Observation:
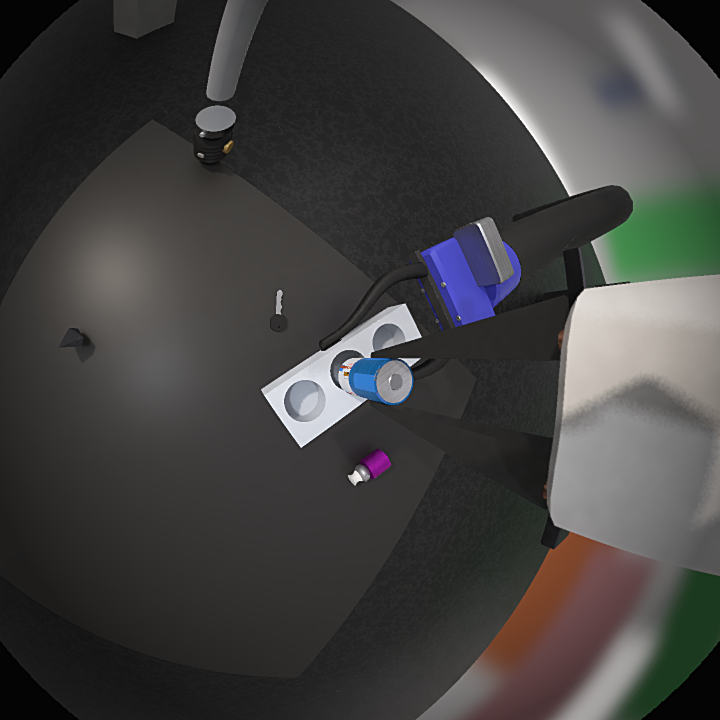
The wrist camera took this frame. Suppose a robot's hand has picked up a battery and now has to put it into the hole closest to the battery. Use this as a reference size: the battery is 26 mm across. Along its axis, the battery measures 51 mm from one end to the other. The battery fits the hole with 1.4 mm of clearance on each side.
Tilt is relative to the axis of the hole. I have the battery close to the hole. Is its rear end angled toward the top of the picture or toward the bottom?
Top
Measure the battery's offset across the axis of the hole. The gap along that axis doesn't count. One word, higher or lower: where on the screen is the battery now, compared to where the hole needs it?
lower
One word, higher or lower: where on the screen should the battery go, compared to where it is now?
higher
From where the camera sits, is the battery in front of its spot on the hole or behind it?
behind
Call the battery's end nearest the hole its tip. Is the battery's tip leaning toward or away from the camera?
It's leaning toward the camera.
